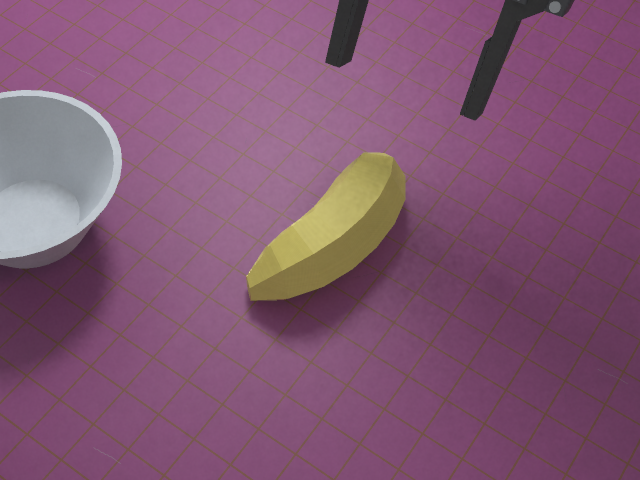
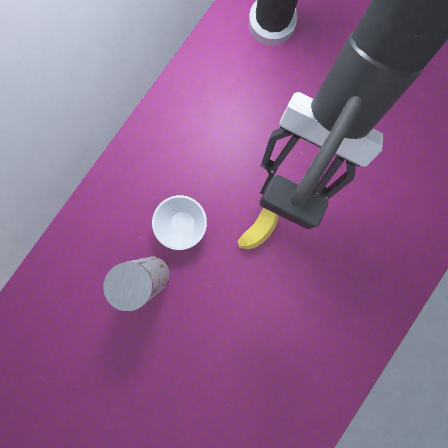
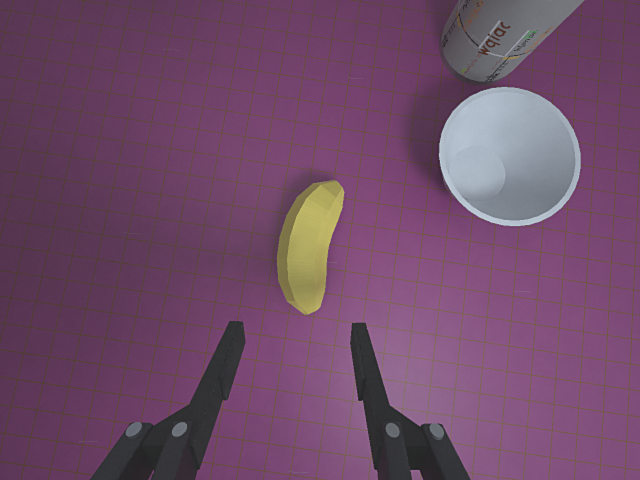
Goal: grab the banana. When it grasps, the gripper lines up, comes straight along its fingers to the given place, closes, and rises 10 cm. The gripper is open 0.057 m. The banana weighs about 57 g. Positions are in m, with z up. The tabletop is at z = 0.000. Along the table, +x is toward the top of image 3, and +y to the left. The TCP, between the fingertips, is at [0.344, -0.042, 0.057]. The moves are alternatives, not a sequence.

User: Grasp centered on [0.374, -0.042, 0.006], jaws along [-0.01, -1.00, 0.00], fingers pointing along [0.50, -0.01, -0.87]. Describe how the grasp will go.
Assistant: It's held firmly, and lifts cleanly.

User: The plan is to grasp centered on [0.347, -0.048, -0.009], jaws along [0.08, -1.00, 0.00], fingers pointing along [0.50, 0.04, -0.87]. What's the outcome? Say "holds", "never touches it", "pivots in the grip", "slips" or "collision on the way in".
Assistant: collision on the way in

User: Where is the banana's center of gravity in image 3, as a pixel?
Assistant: [308, 242]

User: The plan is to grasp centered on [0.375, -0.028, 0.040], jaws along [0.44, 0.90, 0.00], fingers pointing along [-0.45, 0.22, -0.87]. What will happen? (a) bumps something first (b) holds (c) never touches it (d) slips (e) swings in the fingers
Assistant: c

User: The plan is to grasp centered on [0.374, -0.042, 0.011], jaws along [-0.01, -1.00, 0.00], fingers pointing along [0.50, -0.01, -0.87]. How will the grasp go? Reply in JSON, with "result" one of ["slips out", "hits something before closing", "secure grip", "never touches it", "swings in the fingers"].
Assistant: {"result": "secure grip"}

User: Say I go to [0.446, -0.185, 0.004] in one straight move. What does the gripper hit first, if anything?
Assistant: The bowl
